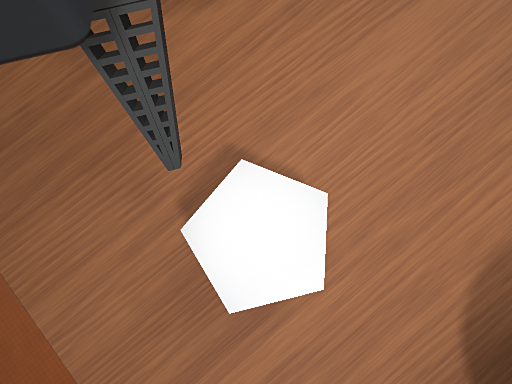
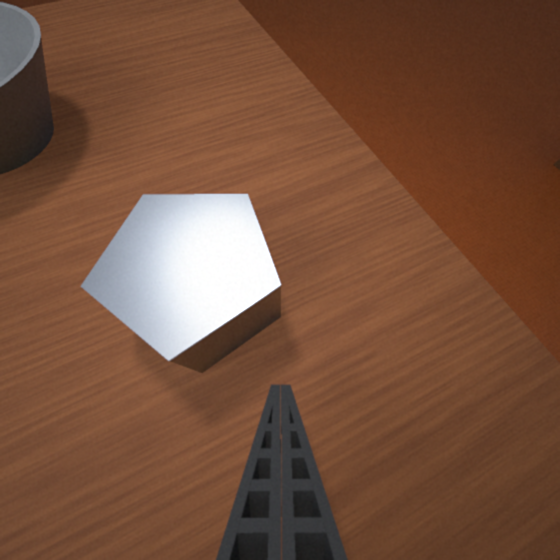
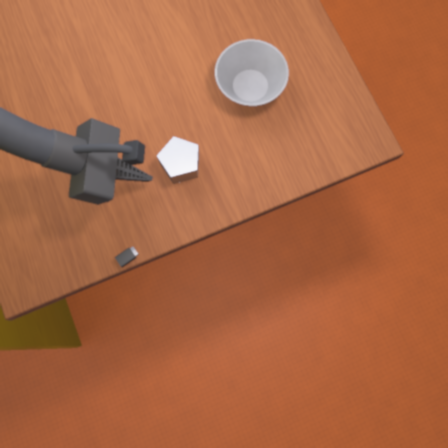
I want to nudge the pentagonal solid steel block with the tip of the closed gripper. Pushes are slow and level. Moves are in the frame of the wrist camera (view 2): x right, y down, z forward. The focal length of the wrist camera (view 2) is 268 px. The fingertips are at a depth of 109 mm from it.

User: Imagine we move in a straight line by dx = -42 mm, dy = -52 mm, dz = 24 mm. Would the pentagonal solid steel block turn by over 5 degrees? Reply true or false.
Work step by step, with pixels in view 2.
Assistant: The push goes from (280, 399) to (195, 273).
In view 2, it goes mostly up.
The center of mass is at (199, 279).
The push's line passes through the center of mass.
Pushing up, through the center of mass, slides it with almost no turn.
Answer: false

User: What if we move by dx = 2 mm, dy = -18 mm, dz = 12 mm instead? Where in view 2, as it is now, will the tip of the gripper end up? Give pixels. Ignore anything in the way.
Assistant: (285, 346)

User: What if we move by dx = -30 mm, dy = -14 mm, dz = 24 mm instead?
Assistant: (219, 350)

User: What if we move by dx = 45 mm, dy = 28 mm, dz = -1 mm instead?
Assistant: (392, 469)
